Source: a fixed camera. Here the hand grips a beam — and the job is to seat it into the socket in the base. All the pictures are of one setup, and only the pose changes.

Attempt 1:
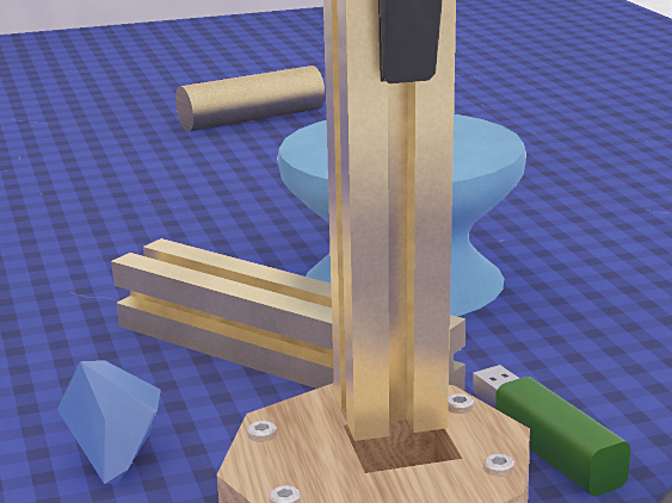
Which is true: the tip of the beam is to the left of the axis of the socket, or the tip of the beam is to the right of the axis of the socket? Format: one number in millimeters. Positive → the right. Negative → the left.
-2

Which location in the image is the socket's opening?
[401, 441]

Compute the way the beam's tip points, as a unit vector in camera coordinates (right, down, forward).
[0.00, 0.88, 0.48]

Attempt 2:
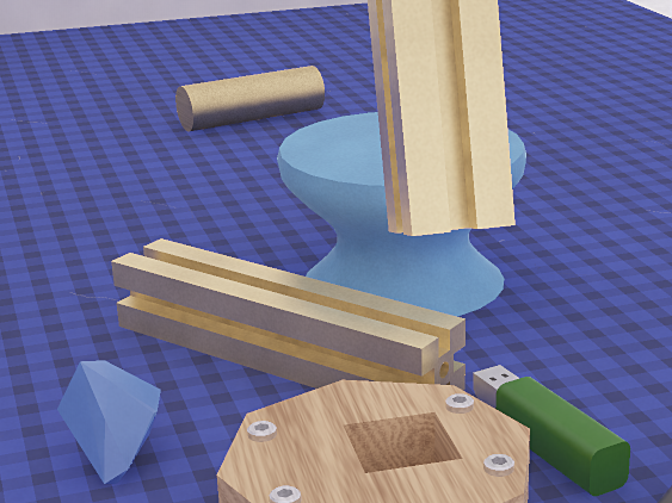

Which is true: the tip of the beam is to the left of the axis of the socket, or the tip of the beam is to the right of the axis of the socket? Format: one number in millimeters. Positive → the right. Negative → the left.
+10

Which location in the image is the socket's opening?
[401, 441]

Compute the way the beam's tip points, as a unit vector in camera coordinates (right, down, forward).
[0.09, 0.98, 0.16]

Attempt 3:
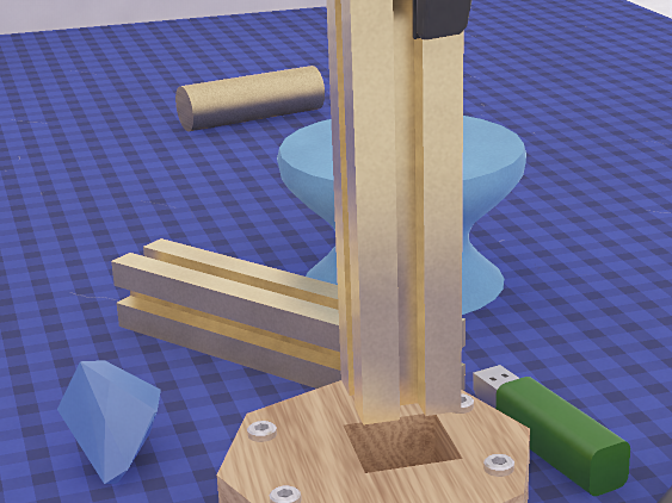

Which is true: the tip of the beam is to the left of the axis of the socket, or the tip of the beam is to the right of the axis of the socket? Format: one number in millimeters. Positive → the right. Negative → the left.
0

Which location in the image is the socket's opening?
[401, 441]

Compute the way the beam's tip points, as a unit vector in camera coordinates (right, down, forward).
[0.01, 0.89, 0.45]

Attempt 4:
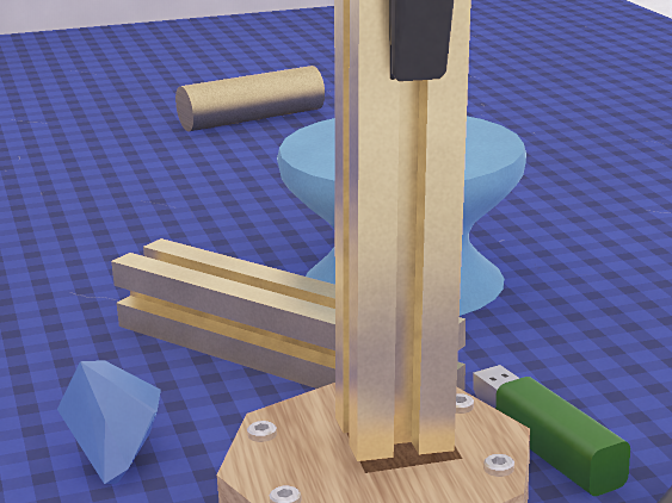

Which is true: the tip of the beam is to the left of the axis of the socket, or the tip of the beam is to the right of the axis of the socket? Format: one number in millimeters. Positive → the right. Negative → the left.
-2

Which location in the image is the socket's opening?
[401, 441]

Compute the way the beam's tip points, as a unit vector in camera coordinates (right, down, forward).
[-0.02, 0.92, 0.40]

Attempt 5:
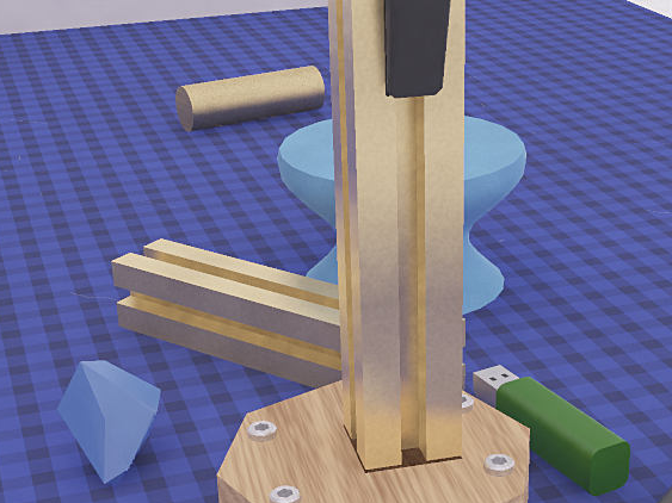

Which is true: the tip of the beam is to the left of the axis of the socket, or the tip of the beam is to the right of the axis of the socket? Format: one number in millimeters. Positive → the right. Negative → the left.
0

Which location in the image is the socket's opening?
[401, 441]

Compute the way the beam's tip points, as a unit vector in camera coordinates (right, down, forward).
[0.01, 0.89, 0.45]
